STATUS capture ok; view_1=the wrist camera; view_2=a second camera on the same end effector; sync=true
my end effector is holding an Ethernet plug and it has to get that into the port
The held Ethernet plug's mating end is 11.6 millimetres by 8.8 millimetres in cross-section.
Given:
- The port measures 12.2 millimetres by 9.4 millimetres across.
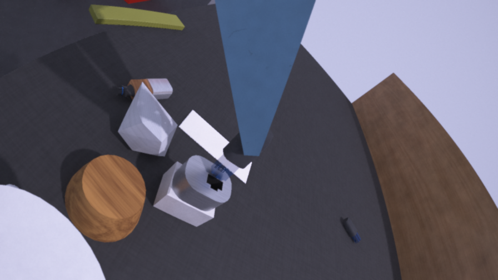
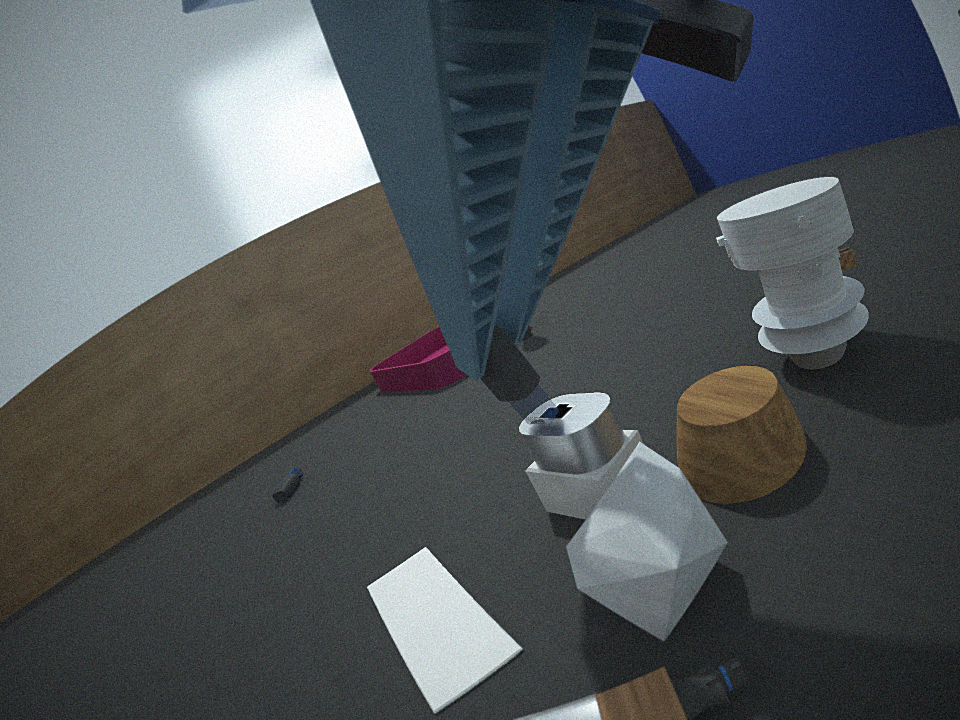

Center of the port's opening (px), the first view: [215, 182]
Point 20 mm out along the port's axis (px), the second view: [533, 365]
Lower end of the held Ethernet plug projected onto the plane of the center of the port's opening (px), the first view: [216, 175]
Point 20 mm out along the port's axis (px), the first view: [235, 168]

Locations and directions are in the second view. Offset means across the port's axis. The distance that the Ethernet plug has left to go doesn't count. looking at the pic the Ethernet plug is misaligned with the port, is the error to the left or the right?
to the left

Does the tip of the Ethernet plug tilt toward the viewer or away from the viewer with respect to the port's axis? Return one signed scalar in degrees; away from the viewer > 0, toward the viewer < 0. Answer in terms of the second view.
+8.6

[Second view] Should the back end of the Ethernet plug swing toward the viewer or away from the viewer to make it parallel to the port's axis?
Away
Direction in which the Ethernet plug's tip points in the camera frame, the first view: [-0.68, 0.67, 0.31]
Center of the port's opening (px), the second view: [555, 412]
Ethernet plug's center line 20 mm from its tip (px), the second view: [510, 378]
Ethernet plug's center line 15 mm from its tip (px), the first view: [233, 158]
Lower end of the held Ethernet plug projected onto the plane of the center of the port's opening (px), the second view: [545, 422]
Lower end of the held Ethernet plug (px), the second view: [543, 417]
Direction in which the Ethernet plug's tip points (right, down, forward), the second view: [0.61, 0.72, 0.33]

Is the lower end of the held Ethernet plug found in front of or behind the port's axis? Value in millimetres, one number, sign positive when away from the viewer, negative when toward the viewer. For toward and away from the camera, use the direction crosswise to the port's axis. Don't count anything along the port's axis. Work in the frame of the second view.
-3.8

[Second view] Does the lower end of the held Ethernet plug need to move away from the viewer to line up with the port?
Yes
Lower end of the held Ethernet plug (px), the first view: [218, 173]

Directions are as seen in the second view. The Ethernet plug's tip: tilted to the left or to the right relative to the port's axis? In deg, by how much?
11.9° right

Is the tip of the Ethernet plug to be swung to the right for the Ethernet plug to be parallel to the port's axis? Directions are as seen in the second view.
No

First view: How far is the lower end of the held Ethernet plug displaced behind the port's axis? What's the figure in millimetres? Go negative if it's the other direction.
+5.0

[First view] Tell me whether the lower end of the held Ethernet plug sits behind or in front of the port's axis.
Behind
